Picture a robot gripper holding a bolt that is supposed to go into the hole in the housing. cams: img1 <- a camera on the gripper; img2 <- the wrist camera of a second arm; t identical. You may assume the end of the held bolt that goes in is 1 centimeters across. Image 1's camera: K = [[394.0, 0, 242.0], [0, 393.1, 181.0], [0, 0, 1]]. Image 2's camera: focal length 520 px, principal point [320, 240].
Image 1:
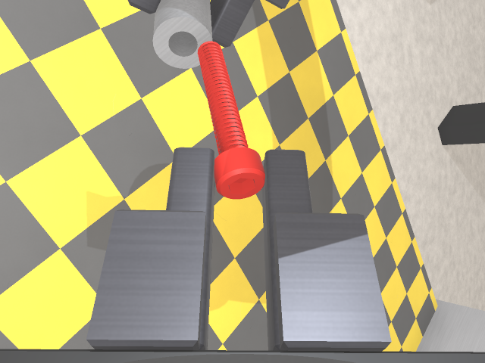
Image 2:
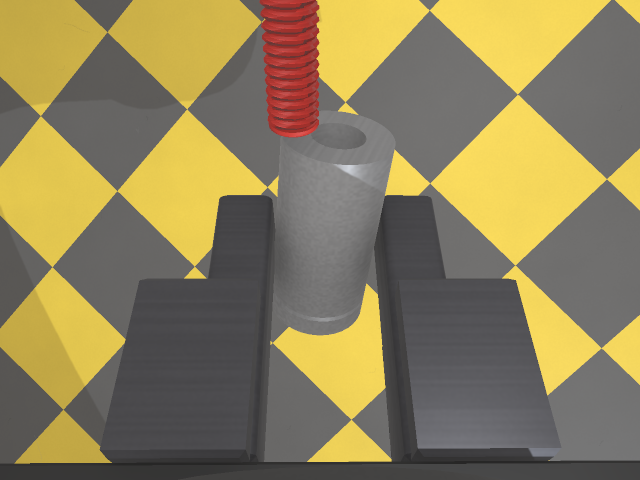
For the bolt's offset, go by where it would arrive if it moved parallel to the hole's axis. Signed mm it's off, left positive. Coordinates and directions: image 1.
-10.5 mm
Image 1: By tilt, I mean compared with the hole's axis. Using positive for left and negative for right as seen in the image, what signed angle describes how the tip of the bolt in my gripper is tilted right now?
6°
